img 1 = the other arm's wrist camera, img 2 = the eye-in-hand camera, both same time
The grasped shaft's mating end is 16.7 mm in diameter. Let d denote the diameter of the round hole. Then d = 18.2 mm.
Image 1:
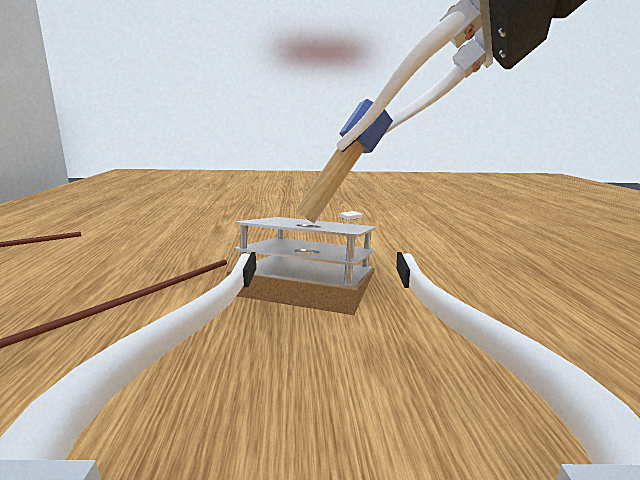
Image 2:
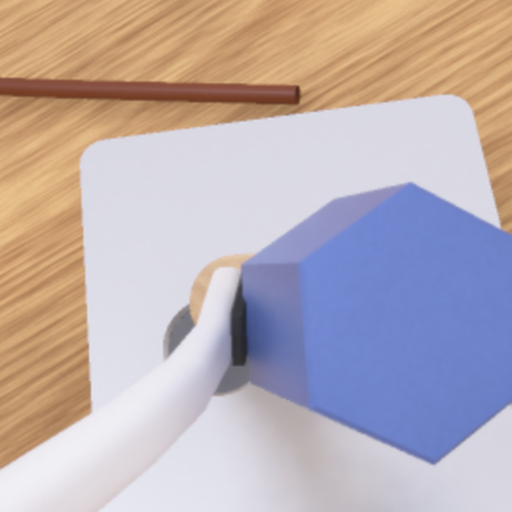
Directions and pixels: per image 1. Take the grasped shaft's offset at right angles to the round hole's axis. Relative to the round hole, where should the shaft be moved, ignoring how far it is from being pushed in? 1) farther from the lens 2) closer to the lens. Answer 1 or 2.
2

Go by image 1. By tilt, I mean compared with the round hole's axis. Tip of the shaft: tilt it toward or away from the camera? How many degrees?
Away, 6°

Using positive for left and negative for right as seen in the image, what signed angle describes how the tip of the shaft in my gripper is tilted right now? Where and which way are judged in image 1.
30°

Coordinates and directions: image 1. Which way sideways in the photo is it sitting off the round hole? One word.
left

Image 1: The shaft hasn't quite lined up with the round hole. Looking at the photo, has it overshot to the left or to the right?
It has overshot to the left.

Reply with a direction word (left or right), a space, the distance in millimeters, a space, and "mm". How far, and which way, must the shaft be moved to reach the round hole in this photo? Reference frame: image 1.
right 3.6 mm
